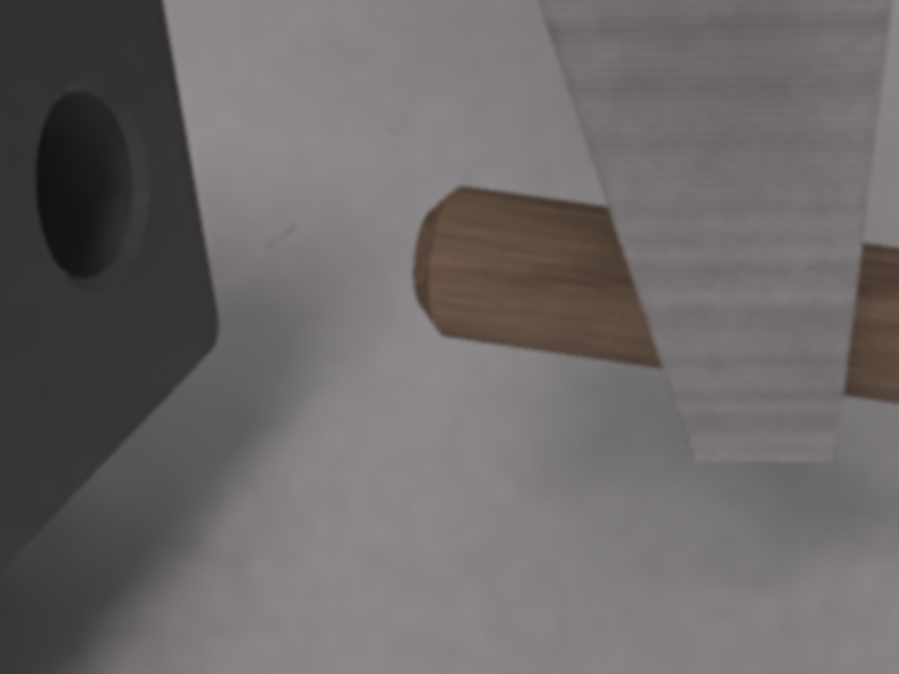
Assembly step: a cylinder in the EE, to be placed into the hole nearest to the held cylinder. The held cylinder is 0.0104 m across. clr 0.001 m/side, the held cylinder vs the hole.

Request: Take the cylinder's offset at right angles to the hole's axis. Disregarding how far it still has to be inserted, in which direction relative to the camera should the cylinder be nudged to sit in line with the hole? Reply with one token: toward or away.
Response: toward
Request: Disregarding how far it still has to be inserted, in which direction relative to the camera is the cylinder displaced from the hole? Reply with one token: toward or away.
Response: away
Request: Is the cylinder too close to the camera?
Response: No.
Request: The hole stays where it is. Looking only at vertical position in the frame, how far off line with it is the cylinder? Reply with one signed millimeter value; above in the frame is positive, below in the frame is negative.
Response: -3.1 mm
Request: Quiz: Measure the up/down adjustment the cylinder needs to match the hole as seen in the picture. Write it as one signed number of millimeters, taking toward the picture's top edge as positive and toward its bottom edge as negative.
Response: +3.1 mm
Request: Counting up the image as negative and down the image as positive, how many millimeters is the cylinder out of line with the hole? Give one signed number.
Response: +3.1 mm
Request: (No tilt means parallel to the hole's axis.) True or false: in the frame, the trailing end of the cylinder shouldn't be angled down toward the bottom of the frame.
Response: True
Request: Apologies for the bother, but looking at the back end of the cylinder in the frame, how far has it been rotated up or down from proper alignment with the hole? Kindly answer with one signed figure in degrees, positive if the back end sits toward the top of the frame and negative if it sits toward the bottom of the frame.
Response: -4°
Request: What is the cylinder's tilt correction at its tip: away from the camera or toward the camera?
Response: The tip needs 3° toward the camera.
